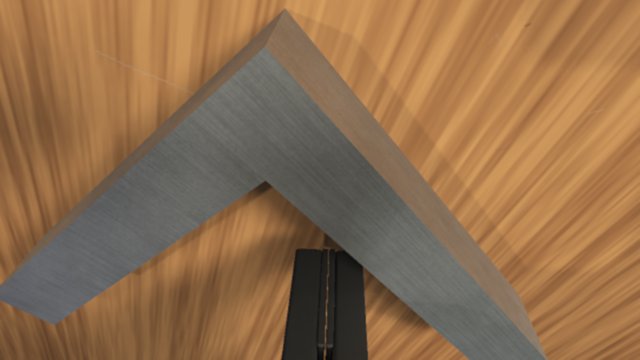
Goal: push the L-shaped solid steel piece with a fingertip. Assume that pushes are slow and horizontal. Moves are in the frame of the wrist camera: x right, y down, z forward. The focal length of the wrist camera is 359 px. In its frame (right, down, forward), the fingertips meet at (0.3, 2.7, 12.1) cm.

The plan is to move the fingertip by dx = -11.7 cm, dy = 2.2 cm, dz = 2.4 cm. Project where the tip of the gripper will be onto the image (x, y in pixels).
(37, 299)

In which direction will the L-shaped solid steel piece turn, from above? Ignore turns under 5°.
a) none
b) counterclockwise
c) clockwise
a
